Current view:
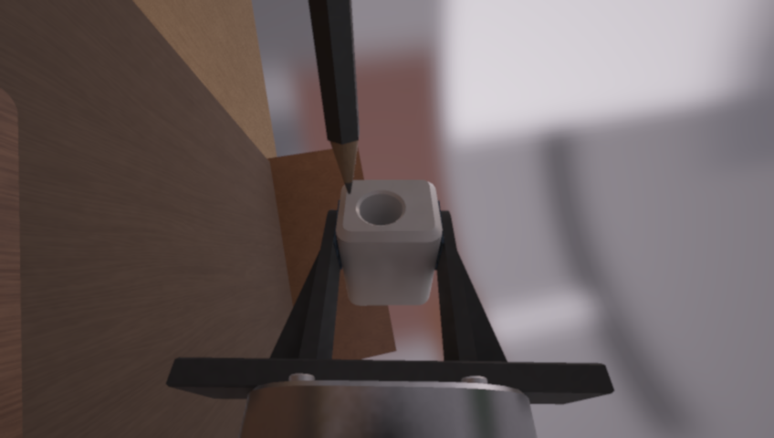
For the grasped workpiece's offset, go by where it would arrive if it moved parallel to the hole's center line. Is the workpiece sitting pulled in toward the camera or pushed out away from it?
Pushed out away from the camera, 6.2 mm.

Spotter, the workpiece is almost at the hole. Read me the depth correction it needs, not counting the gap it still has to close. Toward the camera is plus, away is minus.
+6.2 mm

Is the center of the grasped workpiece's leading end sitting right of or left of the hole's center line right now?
Left

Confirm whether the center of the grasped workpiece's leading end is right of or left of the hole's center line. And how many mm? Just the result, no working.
Left, 9.2 mm

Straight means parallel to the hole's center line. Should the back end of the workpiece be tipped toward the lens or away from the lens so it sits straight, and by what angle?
Toward the lens, 6.8°

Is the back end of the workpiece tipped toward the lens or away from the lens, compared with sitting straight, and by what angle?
Away from the lens, 6.8°

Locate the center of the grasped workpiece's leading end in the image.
(349,193)

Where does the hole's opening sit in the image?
(380,207)

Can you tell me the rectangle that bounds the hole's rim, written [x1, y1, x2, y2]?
[358, 192, 402, 223]

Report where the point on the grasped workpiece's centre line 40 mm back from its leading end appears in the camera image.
(335,48)

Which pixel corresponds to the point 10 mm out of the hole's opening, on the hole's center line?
(380,181)

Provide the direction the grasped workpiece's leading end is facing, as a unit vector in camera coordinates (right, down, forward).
[0.01, 0.75, 0.66]

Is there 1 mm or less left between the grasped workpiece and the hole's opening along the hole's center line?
Yes

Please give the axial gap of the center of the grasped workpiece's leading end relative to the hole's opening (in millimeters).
0.7 mm

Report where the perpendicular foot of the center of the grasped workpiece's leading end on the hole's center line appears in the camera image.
(380,205)

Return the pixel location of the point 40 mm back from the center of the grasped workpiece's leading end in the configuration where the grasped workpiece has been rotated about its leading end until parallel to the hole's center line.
(332,55)

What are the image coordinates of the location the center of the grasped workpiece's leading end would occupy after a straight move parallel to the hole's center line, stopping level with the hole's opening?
(349,194)
